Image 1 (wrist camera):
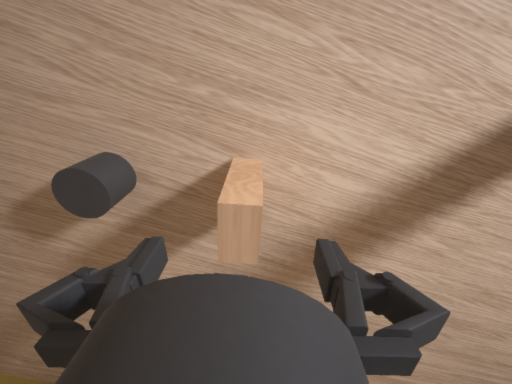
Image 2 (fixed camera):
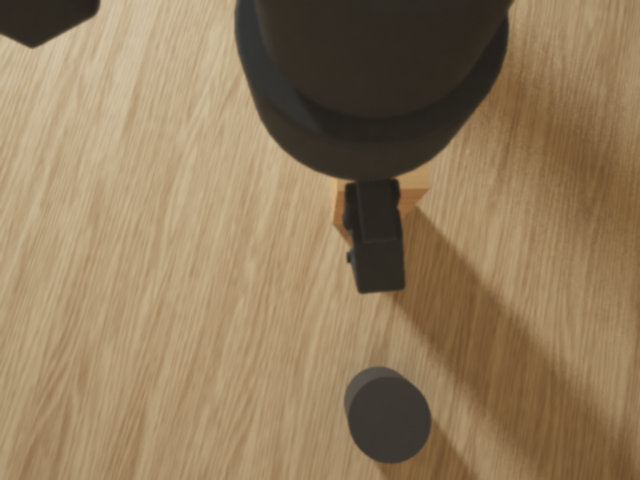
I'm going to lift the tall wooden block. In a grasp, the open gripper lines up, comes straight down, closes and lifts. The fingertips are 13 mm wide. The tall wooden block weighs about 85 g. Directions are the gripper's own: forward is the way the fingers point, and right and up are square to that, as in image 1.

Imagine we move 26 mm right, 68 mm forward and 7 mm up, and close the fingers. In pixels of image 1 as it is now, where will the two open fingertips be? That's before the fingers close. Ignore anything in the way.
(231, 182) and (330, 183)

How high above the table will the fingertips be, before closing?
64 mm

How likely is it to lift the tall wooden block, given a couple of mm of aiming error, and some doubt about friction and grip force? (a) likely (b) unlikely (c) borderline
b

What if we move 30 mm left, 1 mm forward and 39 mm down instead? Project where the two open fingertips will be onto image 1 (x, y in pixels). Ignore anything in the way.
(127, 297) and (254, 299)

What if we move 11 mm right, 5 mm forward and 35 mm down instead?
(197, 288) and (323, 290)

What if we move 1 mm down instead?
(166, 249) and (314, 251)

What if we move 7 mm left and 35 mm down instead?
(164, 296) and (294, 298)

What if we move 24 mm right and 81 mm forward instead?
(231, 184) and (322, 185)

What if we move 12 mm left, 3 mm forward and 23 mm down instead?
(154, 276) and (287, 278)

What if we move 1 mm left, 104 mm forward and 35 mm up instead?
(203, 136) and (292, 137)

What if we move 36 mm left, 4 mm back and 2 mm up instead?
(89, 250) and (242, 252)
